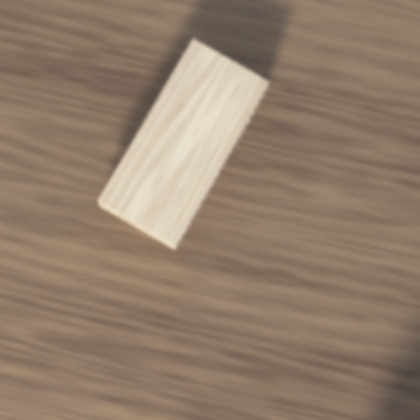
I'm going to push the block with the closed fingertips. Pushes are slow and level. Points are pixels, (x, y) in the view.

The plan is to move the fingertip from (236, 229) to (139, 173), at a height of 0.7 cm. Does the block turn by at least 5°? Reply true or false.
true
